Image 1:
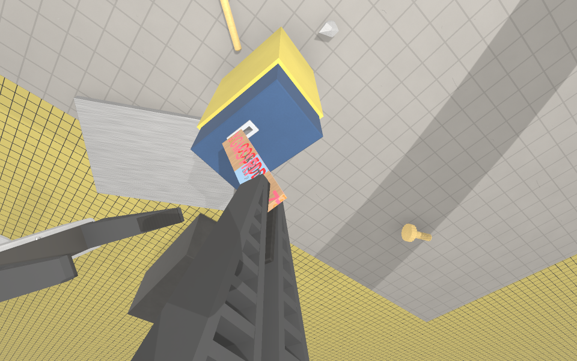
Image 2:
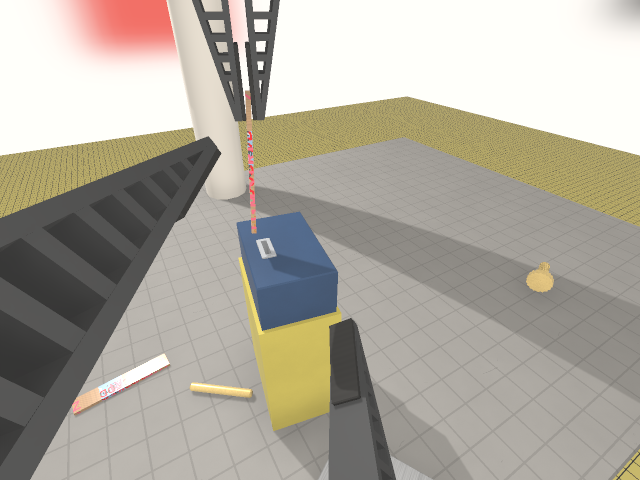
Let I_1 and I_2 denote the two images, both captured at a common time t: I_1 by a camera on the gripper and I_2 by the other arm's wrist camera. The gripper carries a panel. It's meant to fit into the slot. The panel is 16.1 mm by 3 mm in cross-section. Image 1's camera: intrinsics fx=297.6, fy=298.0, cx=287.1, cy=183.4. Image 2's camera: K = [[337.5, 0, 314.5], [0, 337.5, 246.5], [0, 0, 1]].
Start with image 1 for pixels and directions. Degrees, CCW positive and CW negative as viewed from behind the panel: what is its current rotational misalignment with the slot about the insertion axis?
-8°
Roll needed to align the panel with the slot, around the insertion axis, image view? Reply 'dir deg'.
ccw 8
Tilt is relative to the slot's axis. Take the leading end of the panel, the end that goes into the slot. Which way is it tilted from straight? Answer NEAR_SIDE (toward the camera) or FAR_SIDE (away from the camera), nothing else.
FAR_SIDE
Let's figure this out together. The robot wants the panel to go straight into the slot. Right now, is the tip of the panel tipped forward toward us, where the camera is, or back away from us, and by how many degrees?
Back away from us, 13 degrees.
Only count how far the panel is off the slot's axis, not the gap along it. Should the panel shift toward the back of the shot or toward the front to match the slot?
Toward the back
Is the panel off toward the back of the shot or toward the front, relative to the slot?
Toward the front
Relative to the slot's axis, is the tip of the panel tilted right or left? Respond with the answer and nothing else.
left
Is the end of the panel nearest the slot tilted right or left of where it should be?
left
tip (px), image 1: [232, 137]
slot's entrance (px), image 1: [242, 134]
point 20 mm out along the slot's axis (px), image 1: [238, 149]
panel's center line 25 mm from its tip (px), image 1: [240, 152]
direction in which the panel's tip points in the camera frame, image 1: [-0.34, -0.48, 0.81]
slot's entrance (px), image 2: [265, 247]
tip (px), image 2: [253, 231]
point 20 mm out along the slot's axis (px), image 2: [263, 222]
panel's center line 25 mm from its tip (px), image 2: [252, 193]
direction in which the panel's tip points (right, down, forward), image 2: [0.00, 0.97, 0.24]
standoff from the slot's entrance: 1.46 cm
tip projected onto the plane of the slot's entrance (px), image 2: [256, 248]
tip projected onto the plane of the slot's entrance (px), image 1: [235, 127]
